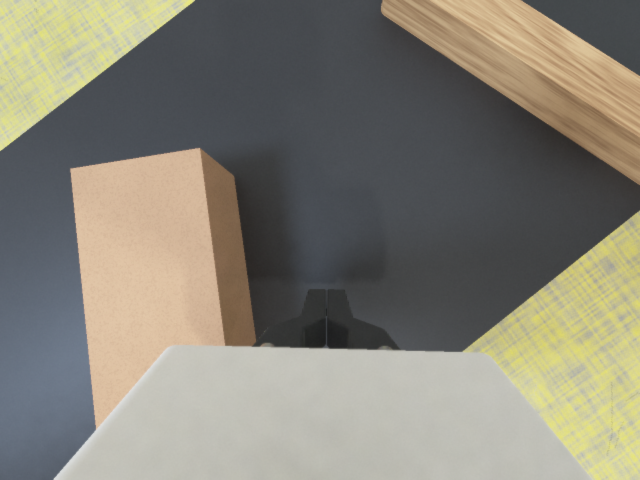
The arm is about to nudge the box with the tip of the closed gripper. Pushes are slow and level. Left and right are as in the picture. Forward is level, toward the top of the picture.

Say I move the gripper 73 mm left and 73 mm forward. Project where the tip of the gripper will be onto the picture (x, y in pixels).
(185, 158)

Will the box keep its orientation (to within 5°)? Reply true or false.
false

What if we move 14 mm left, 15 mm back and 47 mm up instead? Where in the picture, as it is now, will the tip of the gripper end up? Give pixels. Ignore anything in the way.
(282, 380)
